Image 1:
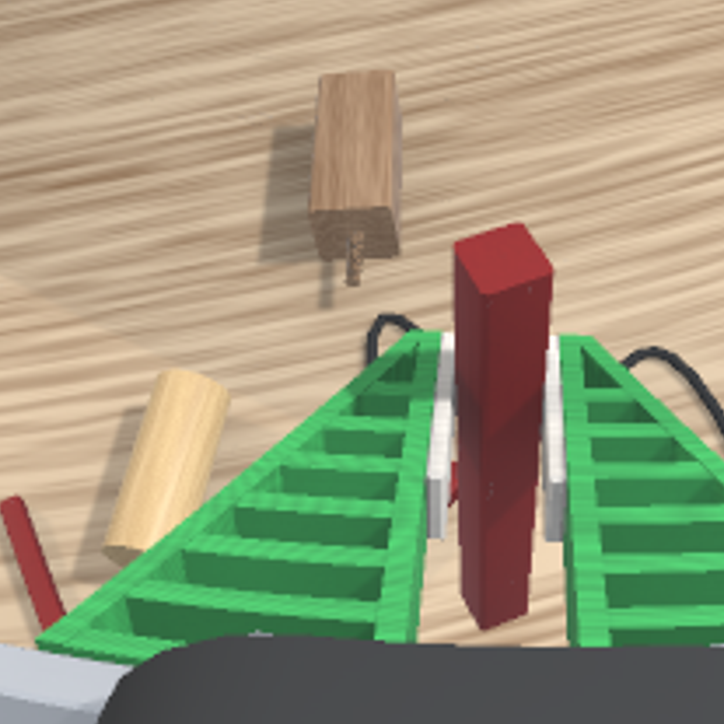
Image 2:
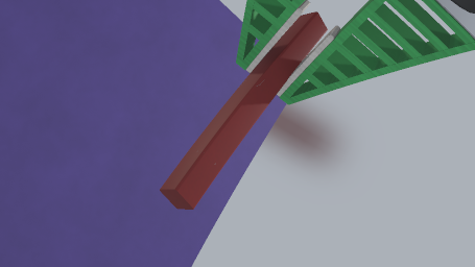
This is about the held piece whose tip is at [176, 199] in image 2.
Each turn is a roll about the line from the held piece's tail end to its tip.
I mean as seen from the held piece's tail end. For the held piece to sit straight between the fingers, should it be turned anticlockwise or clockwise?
Clockwise
